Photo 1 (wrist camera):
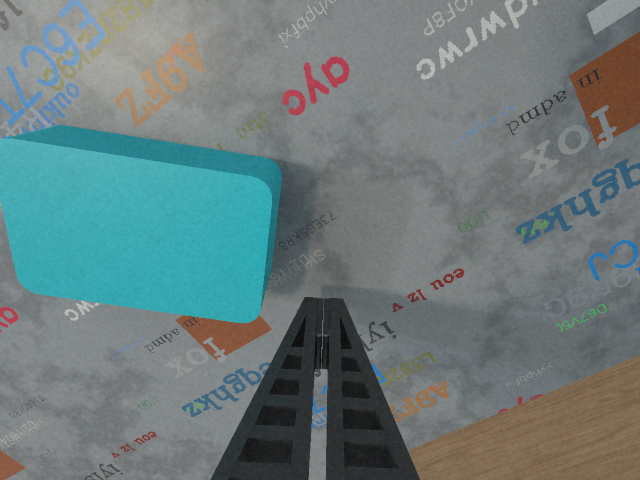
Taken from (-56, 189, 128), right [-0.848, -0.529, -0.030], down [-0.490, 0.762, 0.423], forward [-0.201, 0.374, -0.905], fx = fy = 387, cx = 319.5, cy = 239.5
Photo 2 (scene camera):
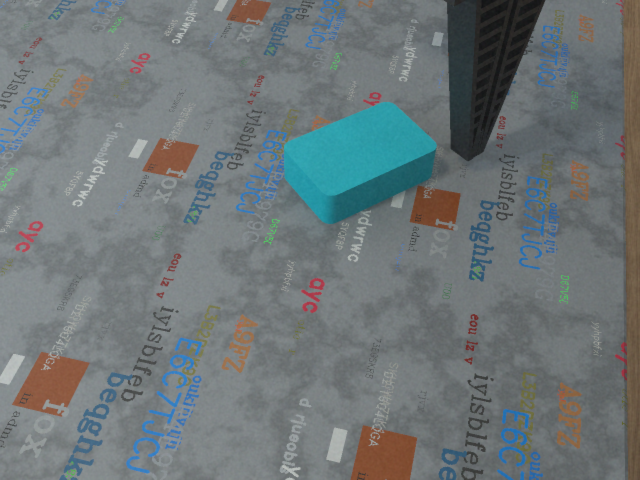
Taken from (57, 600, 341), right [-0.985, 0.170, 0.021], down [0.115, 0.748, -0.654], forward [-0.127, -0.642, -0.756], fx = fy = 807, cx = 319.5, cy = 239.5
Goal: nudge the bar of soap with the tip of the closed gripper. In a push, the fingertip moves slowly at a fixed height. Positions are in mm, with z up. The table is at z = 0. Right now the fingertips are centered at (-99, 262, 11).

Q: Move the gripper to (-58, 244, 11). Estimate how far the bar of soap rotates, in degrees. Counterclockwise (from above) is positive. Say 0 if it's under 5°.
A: 17

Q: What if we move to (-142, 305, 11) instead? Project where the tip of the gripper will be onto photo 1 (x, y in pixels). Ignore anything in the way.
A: (354, 427)
